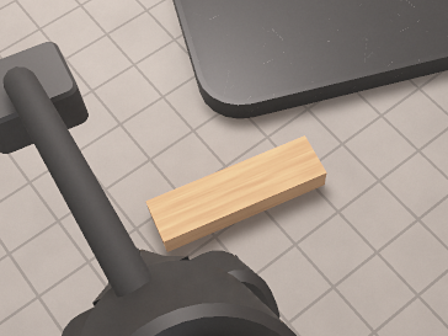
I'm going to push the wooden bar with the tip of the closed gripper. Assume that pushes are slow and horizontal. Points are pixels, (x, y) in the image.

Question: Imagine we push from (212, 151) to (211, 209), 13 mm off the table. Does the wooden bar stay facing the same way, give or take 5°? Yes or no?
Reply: No
